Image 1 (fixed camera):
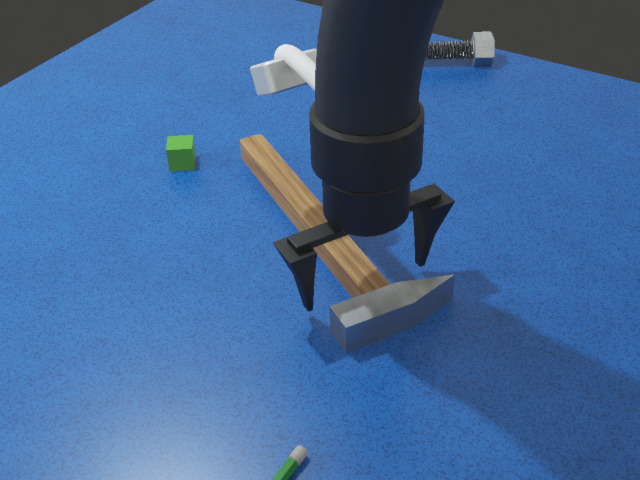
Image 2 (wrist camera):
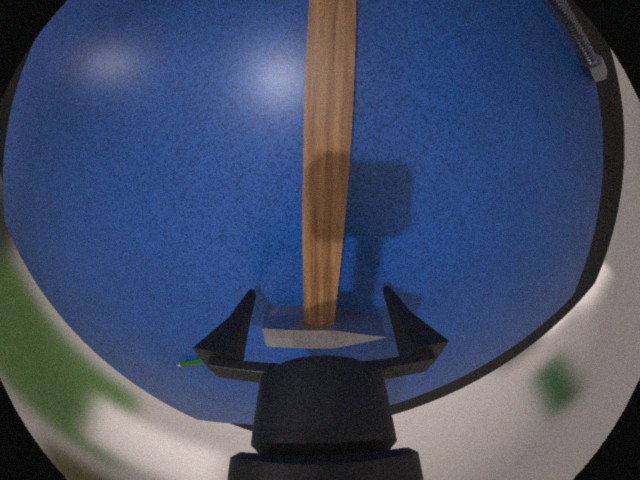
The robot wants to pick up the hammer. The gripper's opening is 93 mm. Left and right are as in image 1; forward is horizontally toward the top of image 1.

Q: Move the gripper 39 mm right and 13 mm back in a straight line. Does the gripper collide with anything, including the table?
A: Yes.
